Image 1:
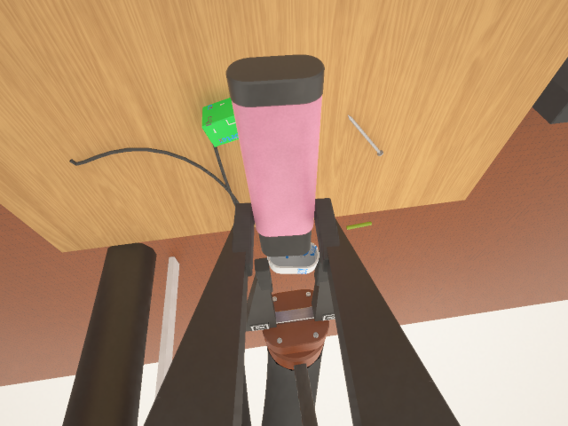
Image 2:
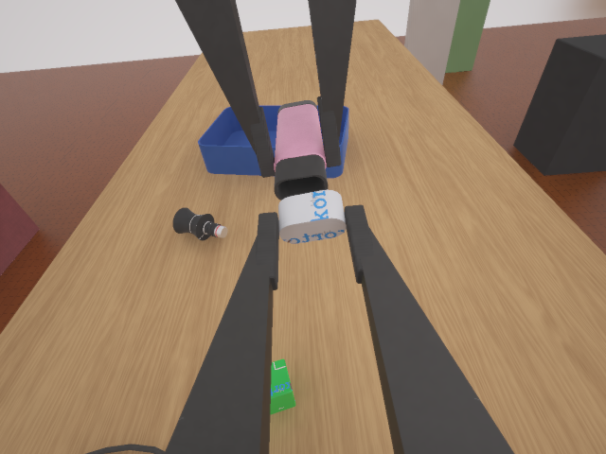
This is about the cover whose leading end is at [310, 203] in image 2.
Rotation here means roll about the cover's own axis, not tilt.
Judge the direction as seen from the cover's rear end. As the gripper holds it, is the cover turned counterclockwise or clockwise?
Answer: counterclockwise
